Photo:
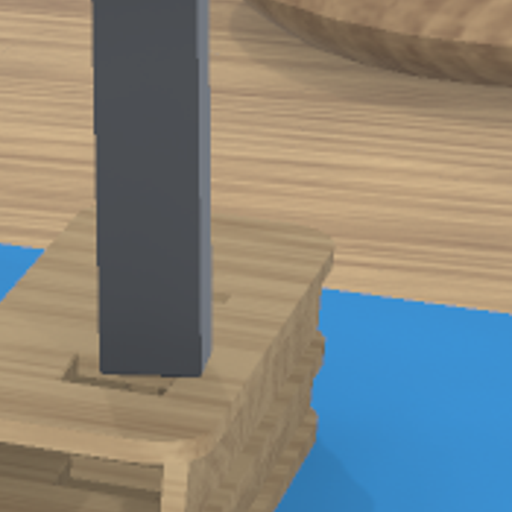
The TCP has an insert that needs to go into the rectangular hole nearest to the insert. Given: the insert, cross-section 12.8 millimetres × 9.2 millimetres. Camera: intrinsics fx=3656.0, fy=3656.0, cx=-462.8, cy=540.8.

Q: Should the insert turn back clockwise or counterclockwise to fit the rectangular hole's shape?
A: clockwise

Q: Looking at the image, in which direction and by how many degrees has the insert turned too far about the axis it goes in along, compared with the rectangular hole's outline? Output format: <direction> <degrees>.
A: counterclockwise 5

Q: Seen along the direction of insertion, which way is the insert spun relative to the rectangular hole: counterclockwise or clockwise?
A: It's spun counterclockwise.

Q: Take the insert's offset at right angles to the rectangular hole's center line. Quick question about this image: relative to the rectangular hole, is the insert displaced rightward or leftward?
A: It's displaced rightward.

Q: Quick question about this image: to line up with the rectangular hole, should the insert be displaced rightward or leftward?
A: It should be displaced leftward.

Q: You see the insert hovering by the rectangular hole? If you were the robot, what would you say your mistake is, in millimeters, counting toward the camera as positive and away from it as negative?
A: -2 mm

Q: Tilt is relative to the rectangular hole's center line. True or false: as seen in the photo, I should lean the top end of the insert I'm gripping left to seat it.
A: False

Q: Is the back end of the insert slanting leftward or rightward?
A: It slants leftward.
